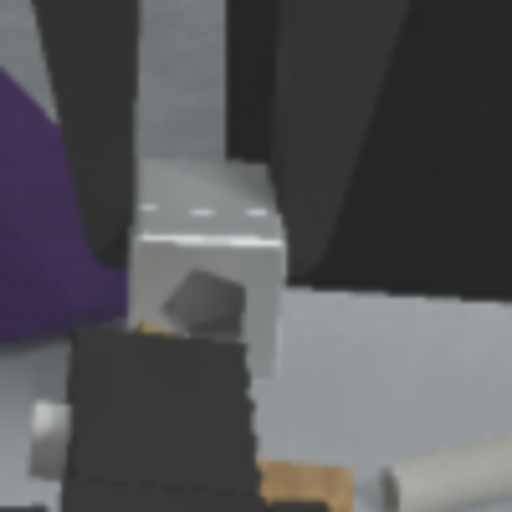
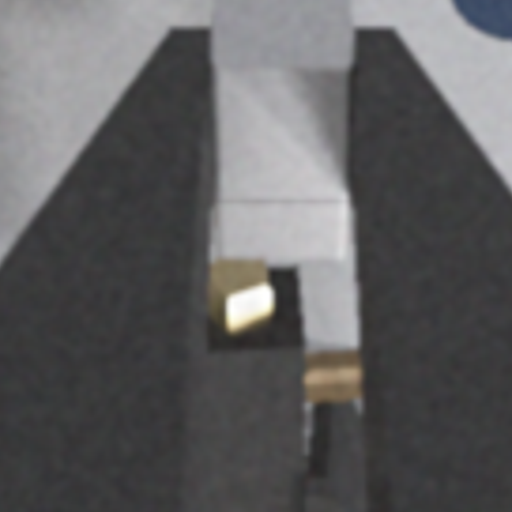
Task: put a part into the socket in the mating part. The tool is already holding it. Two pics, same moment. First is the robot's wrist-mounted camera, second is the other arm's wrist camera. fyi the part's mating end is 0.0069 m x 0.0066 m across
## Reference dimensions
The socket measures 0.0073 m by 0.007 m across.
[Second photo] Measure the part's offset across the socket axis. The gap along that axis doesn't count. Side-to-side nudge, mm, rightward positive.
4.5 mm
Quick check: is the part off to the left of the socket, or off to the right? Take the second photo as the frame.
It's off to the left.
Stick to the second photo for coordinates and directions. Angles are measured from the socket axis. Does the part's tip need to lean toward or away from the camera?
It needs to lean away from the camera.
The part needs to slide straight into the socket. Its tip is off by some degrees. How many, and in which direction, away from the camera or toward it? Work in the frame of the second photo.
6 degrees, toward the camera.
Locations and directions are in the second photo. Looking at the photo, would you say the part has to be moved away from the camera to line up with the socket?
No
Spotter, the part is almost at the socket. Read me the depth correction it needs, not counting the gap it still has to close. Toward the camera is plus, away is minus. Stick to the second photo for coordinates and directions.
+1.2 mm
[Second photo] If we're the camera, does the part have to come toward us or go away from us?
toward us
